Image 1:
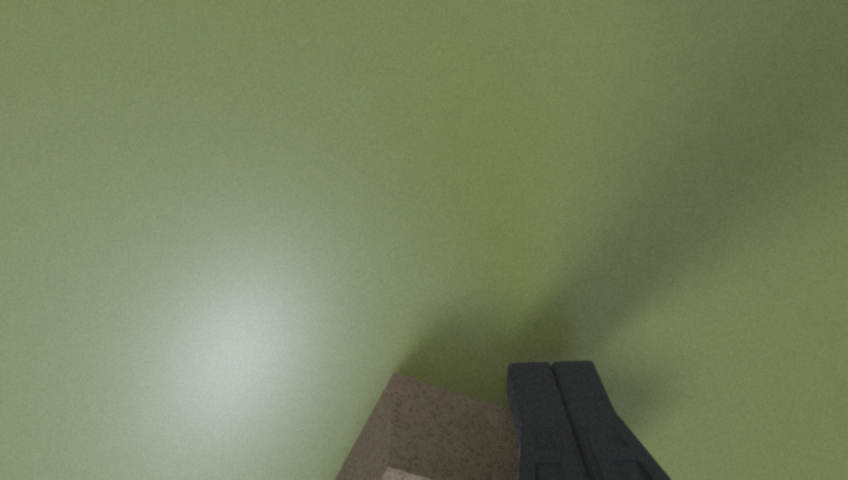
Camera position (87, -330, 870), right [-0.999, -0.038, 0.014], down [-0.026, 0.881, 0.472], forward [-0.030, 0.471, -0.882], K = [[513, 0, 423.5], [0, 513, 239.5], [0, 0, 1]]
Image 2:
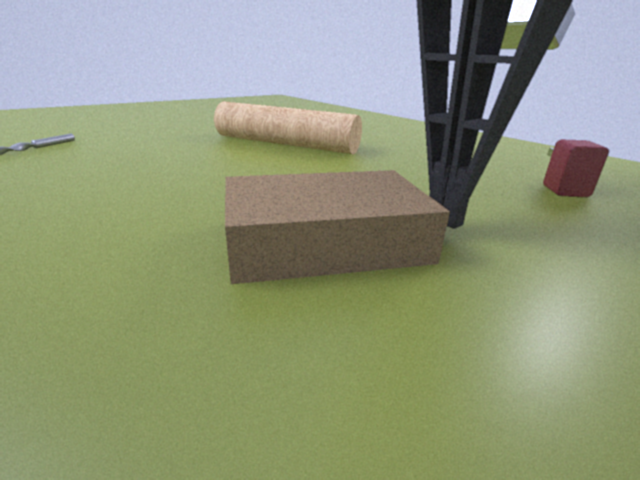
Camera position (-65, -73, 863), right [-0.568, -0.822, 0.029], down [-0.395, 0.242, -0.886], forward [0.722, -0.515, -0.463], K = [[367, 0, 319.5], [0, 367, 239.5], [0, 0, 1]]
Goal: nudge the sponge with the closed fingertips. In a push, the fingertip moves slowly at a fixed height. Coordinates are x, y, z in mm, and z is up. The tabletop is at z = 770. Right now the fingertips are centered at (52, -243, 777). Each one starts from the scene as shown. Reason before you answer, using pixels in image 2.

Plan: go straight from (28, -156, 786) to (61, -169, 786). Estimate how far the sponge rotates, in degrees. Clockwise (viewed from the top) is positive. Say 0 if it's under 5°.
Center of mass: (325, 217)
Path: (354, 268) to (332, 230)
Looking along the push, its line passes 1 mm left of the center of mass.
That leaves almost no lever to turn it.
Answer: 0

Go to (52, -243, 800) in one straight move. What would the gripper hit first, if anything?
Path of the gripper's tip: (443, 221) to (451, 182)
Height above the table: 7 mm to 30 mm
Nothing is in the way.
Answer: Nothing

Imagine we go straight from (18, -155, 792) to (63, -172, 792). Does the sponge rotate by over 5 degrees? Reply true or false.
Center of mass: (325, 217)
Path: (371, 268) to (334, 215)
The line of the push goes through the center of mass.
That leaves almost no lever to turn it.
Answer: false

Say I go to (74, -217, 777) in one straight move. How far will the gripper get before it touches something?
Path of the gripper's tip: (443, 221) to (384, 217)
Height above the table: 7 mm to 7 mm
After 10 mm, a finger hits the sponge at (408, 181).
Answer: About 10 mm

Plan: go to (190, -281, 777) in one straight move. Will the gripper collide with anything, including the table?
Path of the gripper's tip: (443, 221) to (346, 157)
Height above the table: 7 mm to 7 mm
Nothing is in the way.
Answer: No
